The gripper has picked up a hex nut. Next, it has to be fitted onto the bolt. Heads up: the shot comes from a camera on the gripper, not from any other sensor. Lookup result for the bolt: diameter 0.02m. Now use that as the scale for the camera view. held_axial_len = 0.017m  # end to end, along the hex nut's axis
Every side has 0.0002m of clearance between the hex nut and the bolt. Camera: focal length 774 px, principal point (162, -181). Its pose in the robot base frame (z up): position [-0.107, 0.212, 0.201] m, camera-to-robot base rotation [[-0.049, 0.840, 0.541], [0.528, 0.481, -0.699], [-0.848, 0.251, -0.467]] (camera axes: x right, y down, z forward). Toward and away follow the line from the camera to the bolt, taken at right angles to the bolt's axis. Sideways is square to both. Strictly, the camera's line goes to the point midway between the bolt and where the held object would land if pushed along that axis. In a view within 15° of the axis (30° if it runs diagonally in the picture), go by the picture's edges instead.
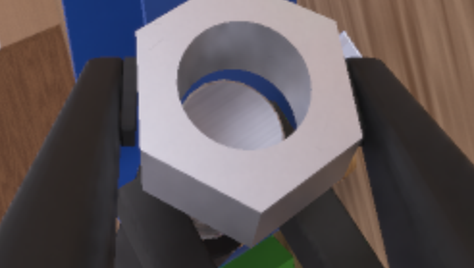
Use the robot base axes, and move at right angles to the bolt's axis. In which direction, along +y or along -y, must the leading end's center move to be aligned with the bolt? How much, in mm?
0.0 mm
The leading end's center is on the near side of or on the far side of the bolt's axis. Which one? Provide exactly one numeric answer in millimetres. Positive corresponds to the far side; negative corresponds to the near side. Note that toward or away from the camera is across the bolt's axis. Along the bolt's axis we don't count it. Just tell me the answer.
0.2
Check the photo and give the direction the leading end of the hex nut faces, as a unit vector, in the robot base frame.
[0.97, -0.18, -0.17]
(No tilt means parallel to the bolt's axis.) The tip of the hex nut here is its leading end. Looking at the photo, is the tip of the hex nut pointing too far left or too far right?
It's pointing too far right.
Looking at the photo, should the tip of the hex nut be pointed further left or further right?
It should be pointed further left.
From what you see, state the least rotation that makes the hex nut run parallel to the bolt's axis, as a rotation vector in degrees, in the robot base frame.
[-2, -3, -7]
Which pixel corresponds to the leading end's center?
(236, 126)
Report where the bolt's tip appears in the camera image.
(230, 134)
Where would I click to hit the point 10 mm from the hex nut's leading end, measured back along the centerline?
(240, 101)
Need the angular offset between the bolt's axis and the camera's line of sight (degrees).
20°
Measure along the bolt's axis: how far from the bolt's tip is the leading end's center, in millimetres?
4.1 mm
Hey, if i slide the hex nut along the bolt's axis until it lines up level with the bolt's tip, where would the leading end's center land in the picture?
(231, 134)
